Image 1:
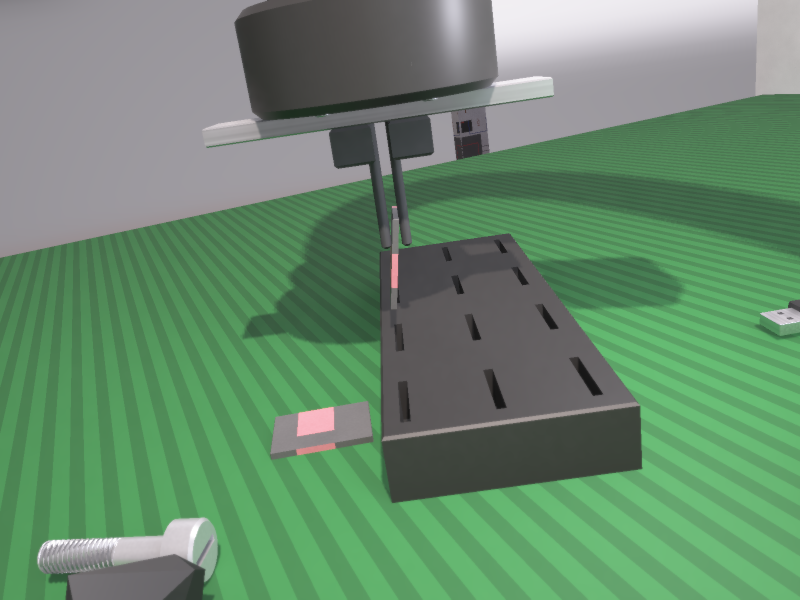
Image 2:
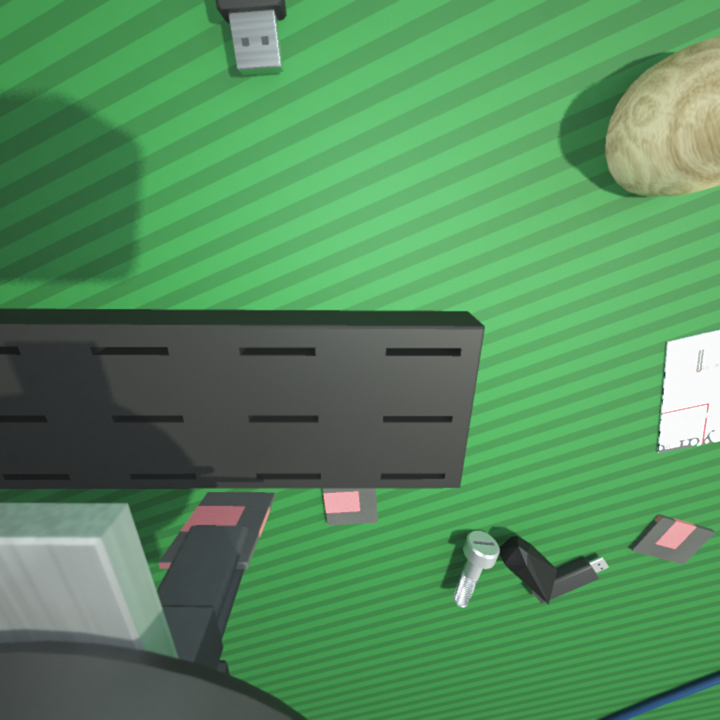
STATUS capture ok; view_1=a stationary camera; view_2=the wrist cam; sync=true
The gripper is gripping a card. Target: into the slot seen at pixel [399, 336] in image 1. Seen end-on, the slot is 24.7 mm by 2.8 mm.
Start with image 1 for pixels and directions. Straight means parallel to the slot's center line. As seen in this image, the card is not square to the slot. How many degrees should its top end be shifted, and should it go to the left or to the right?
9 degrees, to the left
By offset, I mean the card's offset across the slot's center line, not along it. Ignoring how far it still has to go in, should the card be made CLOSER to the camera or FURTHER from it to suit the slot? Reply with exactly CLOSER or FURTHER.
CLOSER
